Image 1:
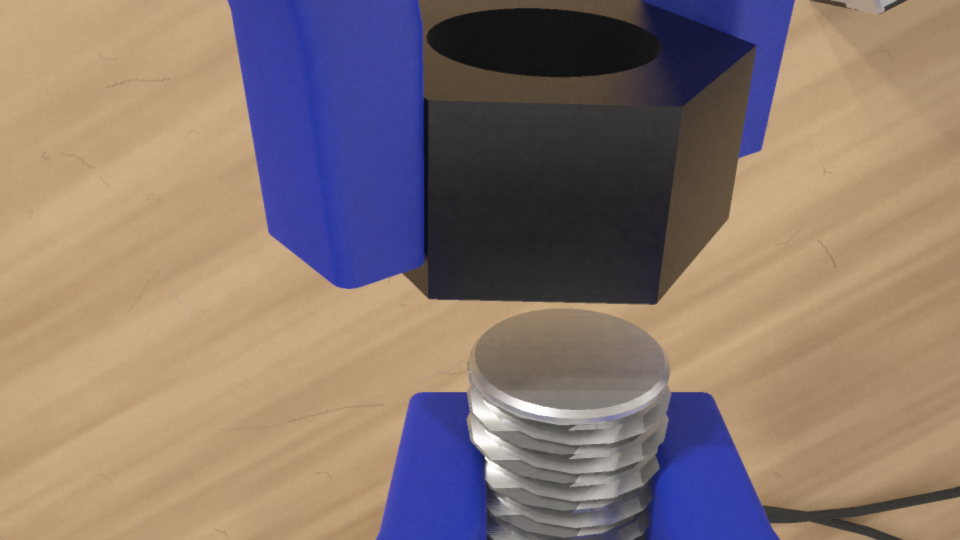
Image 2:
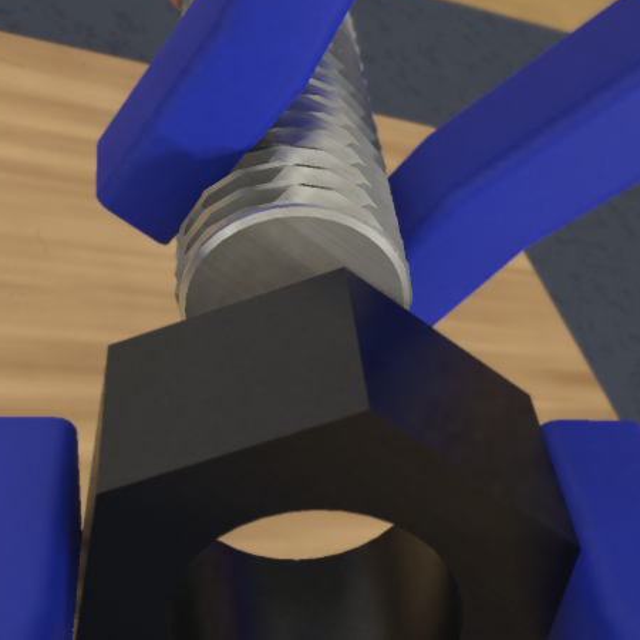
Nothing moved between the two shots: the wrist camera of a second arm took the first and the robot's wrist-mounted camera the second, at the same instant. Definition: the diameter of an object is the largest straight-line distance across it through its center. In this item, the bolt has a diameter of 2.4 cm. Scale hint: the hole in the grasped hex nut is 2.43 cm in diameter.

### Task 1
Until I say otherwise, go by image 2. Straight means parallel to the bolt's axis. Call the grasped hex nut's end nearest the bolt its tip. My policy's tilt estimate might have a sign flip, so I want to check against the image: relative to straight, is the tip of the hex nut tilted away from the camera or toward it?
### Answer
The tip is tilted away from the camera.

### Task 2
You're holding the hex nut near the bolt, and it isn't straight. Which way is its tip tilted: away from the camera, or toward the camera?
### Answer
away

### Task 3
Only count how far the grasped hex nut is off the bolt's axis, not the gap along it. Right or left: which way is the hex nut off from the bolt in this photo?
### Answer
It's off to the left.

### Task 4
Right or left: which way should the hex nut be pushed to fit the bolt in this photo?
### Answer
It should be pushed to the right.

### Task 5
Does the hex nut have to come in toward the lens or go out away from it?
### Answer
in

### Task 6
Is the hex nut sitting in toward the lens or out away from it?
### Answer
out

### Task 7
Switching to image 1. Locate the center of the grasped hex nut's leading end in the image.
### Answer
(533, 216)

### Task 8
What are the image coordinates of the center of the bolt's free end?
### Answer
(569, 355)

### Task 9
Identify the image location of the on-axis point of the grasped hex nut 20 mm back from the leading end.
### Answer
(543, 43)

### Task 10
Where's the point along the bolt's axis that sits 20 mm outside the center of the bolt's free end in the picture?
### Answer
(577, 194)

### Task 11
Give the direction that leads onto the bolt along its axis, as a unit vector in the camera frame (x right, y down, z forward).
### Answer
[0.00, 0.89, 0.46]

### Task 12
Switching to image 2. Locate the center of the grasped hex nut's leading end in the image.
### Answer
(297, 463)

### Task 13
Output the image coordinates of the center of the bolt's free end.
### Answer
(294, 308)

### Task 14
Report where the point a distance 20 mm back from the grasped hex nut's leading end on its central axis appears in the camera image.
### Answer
(313, 619)

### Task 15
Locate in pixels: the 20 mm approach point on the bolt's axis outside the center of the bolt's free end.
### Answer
(308, 440)

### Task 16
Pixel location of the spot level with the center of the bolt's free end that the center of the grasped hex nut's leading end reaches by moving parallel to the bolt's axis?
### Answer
(288, 365)

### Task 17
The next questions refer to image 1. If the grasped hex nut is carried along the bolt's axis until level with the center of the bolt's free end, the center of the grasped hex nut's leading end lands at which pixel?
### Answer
(529, 328)
